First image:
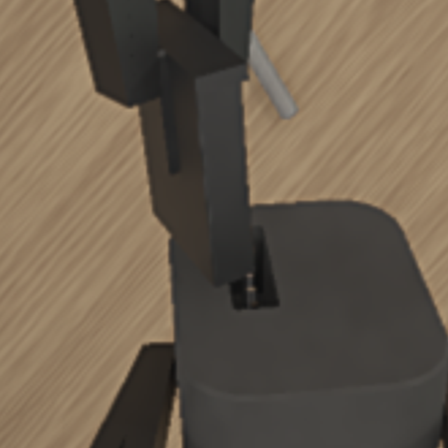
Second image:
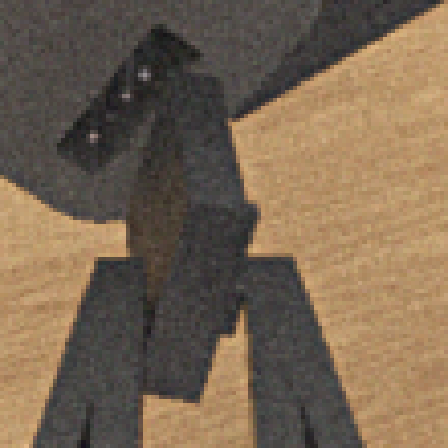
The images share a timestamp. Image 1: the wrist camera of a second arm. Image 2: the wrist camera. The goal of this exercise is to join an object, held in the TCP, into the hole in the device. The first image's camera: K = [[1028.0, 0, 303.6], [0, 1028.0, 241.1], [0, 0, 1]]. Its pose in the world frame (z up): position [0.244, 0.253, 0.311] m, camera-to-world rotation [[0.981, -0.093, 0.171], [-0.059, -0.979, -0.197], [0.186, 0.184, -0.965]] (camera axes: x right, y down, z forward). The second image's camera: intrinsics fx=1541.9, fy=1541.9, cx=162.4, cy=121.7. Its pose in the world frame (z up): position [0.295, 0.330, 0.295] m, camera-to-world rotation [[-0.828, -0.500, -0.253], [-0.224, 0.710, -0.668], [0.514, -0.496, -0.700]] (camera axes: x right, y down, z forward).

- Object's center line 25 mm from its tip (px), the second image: (191, 287)
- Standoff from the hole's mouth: 4 mm

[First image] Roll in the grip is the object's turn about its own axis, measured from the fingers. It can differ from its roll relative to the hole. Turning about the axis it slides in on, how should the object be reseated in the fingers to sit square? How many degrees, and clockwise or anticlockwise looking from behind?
15 degrees anticlockwise
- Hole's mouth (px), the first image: (248, 265)

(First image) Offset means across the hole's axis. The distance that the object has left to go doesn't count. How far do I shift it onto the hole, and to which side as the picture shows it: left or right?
6 mm to the right

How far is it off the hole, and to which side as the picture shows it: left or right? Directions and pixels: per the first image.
6 mm to the left

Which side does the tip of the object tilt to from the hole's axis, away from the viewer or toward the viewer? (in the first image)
Away
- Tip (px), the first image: (201, 242)
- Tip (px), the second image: (171, 151)
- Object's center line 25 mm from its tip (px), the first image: (182, 59)

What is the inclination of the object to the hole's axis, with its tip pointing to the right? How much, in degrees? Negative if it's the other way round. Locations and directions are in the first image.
+3

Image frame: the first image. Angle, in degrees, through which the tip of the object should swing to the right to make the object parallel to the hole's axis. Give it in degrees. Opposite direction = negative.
-3
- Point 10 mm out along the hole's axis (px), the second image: (123, 150)

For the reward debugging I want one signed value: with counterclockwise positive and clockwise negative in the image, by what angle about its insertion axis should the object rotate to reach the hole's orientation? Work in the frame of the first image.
-22°
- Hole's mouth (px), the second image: (126, 102)

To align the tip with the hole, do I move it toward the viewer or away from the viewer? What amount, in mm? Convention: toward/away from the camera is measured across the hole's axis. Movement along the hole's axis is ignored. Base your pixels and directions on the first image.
0 mm

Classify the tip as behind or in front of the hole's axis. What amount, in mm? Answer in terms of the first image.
0 mm
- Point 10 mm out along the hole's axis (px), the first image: (247, 197)
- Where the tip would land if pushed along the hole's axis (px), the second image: (171, 132)
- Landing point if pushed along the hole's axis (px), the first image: (203, 268)
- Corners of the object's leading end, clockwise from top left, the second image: (167, 65), (221, 77), (175, 232), (123, 222)
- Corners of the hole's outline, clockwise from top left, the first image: (219, 228), (262, 225), (280, 307), (232, 310)
